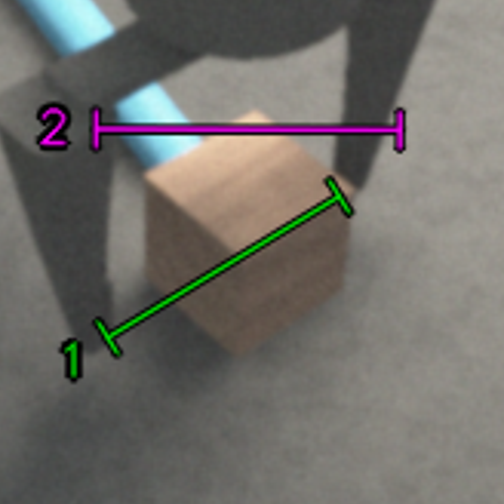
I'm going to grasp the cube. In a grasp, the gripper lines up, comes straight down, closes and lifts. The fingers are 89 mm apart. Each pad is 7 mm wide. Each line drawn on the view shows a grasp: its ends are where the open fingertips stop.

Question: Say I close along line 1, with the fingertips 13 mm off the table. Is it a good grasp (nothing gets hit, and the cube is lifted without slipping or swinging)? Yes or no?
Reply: Yes
